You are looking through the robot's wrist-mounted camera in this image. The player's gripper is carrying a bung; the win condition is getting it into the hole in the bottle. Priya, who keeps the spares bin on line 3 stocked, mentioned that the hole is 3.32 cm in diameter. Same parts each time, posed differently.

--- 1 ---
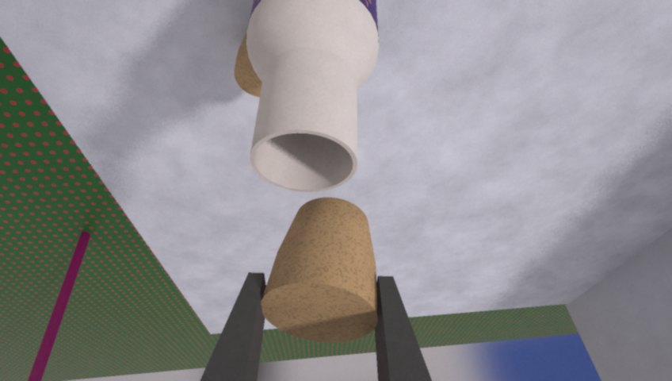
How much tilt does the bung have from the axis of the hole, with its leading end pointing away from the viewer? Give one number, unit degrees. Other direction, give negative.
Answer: 14
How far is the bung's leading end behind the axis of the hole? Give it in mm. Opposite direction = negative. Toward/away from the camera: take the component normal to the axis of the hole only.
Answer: 17.9
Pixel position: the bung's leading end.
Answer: [331, 222]

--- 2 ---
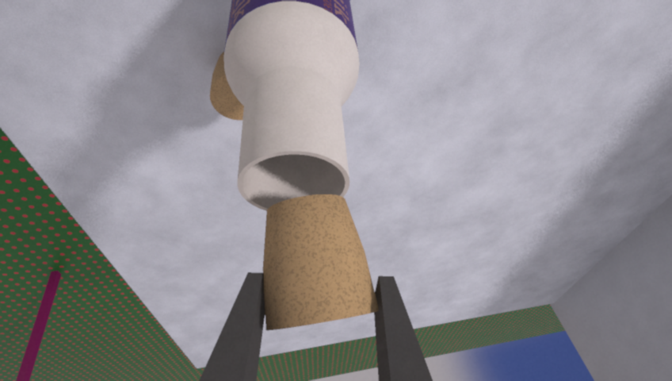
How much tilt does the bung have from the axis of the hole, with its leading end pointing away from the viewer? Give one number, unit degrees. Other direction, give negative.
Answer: -17
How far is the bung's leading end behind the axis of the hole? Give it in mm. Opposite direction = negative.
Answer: 5.9
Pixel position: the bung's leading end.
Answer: [306, 206]

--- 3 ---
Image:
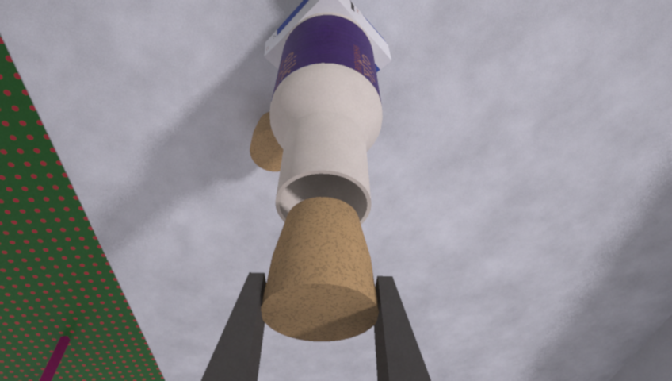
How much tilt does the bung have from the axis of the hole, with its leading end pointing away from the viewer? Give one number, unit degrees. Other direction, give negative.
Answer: 0
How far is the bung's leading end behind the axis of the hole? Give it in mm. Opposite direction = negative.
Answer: 0.0
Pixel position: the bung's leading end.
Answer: [322, 222]

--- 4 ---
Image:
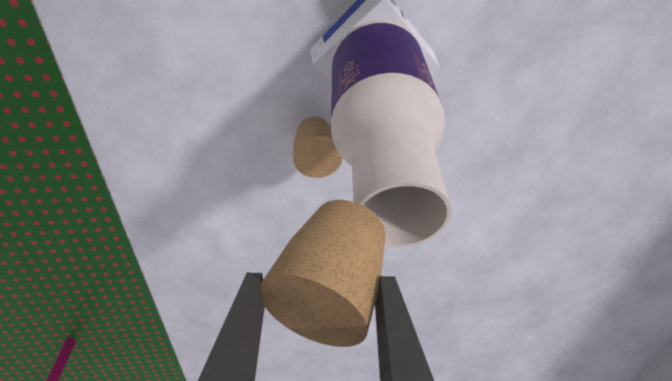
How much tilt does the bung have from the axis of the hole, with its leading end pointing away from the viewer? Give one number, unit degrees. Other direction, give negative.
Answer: 5
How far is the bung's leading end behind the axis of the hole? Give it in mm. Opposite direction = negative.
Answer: -5.2
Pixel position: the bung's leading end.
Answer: [349, 227]

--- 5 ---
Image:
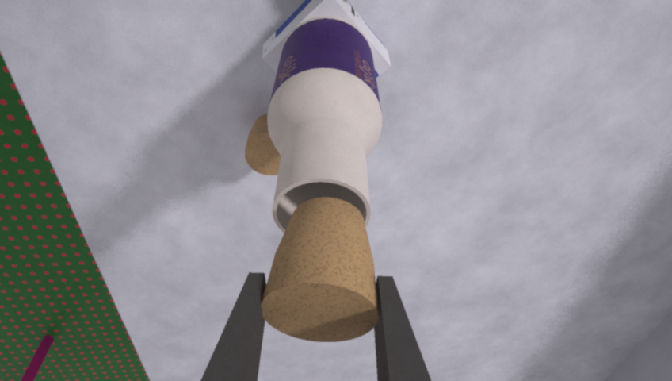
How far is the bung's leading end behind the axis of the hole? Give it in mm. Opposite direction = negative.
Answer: 0.3
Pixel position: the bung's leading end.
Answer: [327, 222]
